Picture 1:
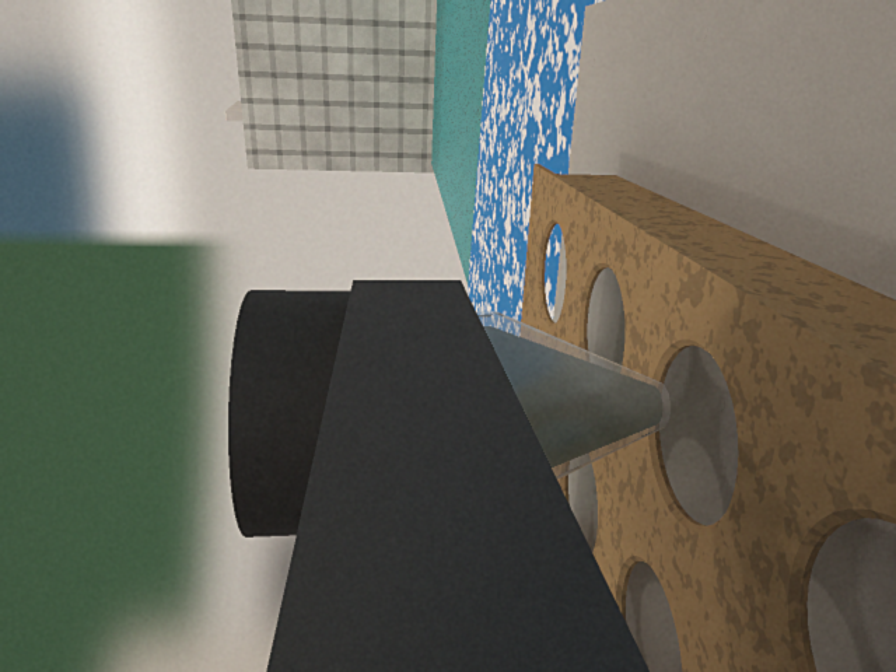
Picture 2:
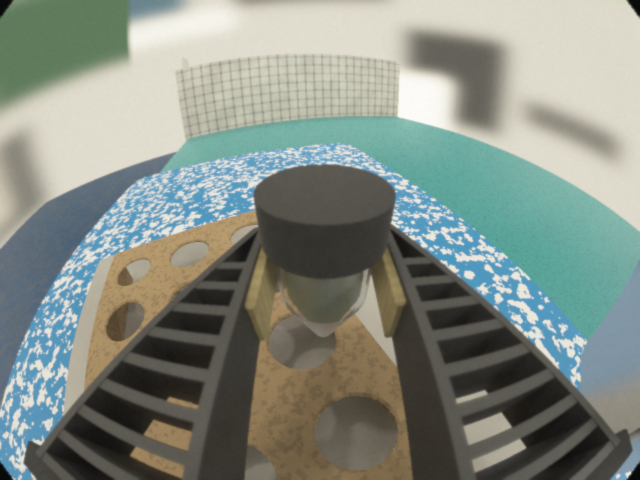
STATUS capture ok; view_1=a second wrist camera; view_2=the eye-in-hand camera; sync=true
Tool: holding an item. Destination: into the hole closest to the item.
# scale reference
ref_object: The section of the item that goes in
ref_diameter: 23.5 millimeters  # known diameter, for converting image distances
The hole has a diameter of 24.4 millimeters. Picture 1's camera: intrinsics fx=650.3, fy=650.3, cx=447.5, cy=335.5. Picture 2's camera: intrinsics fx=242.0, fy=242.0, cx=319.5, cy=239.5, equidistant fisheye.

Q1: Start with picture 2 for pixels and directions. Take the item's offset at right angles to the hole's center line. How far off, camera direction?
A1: 1.4 mm too close to the camera.
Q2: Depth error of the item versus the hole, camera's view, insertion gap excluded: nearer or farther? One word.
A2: nearer
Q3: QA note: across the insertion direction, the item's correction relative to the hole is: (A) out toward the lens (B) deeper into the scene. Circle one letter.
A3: B
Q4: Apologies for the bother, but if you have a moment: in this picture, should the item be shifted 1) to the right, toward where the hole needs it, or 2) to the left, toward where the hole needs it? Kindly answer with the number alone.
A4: 2
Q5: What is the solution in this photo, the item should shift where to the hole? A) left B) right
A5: A
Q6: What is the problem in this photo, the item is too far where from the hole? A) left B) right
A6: B
